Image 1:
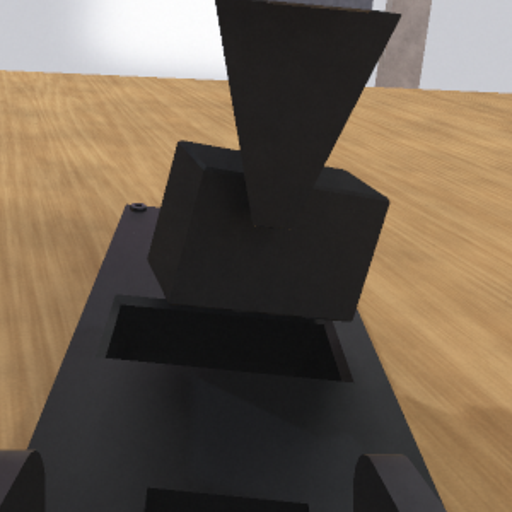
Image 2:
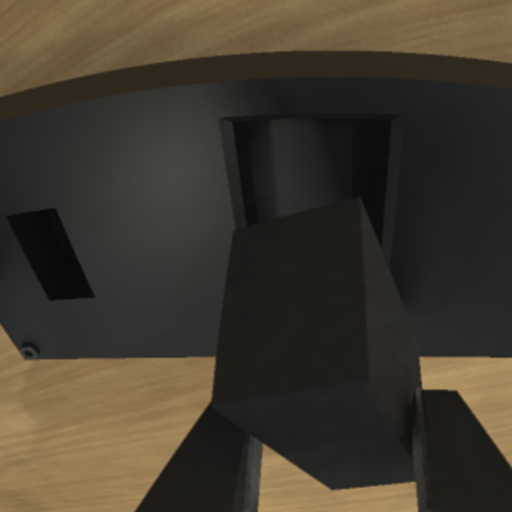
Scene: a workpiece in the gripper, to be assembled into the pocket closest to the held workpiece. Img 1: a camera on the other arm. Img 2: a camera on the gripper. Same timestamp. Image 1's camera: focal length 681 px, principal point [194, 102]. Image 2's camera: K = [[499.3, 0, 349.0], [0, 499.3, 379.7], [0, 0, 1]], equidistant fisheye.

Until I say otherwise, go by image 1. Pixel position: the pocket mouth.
[223, 334]

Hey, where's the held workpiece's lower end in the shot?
[247, 292]

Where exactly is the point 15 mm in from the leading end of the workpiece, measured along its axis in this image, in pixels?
[262, 240]

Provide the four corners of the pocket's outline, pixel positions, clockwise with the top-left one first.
[121, 297], [324, 317], [344, 377], [104, 353]

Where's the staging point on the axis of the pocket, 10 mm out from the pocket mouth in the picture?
[227, 298]

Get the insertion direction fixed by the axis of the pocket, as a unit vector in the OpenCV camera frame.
[-0.09, 0.98, 0.17]

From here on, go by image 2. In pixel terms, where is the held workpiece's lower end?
[340, 292]

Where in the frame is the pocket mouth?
[314, 243]

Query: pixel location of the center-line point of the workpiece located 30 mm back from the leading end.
[343, 426]

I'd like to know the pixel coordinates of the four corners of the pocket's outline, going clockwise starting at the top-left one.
[230, 126], [392, 124], [375, 331], [261, 331]

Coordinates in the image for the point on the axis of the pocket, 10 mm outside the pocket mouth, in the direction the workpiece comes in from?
[313, 274]

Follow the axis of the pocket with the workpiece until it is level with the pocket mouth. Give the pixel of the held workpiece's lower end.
[340, 263]

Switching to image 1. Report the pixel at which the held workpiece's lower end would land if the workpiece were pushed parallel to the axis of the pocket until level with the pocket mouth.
[243, 325]

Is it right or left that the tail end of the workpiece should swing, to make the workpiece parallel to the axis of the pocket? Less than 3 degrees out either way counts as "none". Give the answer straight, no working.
Left

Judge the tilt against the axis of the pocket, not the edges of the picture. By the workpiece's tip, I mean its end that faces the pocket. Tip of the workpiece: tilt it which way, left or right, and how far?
9° to the right

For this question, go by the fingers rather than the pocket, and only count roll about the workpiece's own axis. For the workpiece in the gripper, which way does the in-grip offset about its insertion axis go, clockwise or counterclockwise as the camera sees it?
counterclockwise

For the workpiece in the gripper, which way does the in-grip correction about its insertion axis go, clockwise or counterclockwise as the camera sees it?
clockwise

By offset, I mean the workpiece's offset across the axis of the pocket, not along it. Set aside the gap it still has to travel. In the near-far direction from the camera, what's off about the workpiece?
It's too far from the camera.

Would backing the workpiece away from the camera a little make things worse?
Yes

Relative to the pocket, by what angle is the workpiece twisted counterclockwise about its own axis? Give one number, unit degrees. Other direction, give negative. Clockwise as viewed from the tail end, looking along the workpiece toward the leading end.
19

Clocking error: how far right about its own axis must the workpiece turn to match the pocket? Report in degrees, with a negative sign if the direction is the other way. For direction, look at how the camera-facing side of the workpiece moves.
-19

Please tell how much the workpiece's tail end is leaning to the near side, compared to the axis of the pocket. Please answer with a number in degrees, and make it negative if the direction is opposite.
-1

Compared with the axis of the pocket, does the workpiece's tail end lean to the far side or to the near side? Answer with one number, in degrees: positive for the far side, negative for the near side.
1
